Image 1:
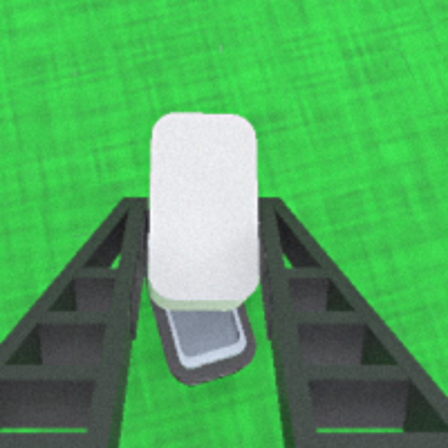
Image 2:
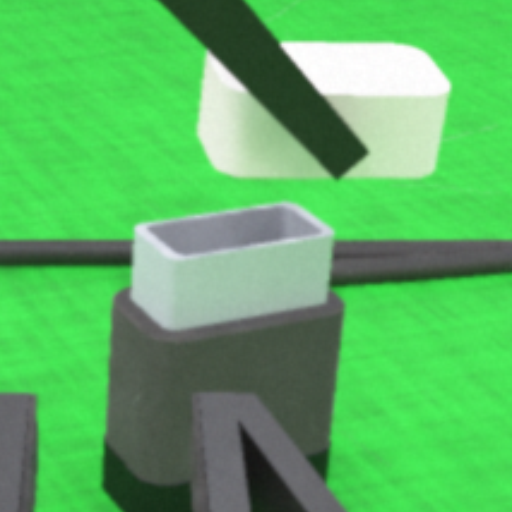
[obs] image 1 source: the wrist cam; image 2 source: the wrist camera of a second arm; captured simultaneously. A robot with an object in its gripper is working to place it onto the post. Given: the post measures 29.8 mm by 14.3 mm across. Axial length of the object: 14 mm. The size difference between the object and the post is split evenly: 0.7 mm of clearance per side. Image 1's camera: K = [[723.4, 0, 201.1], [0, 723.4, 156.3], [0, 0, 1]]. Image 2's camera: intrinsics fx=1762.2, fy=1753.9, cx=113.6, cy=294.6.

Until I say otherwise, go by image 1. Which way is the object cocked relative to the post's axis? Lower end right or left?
left
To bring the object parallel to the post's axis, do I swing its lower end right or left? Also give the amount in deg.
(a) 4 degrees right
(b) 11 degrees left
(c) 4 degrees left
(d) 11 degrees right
a
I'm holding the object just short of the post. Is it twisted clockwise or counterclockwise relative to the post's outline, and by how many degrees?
Clockwise, 16 degrees.
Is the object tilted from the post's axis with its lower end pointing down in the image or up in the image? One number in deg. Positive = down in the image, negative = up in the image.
1
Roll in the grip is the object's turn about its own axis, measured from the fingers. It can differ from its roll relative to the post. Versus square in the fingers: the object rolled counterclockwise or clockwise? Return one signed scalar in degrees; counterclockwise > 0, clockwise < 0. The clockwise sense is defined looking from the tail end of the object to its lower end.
0
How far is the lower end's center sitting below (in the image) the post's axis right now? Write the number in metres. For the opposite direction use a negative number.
-0.012
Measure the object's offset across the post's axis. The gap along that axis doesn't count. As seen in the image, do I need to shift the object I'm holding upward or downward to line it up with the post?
downward
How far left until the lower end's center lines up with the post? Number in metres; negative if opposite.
0.001
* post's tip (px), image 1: [195, 289]
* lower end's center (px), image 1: [198, 221]
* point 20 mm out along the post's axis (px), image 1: [194, 274]
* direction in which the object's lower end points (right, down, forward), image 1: [-0.08, 0.33, 0.94]
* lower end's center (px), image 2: [315, 151]
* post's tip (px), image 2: [234, 229]
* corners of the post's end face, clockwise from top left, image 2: [130, 225], [292, 201], [339, 233], [171, 261]
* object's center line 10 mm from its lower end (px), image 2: [323, 92]
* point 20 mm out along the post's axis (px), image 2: [244, 110]
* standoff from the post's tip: 0.013 m
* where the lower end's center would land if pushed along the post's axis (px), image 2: [307, 229]
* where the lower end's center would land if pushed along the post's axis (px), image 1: [198, 235]
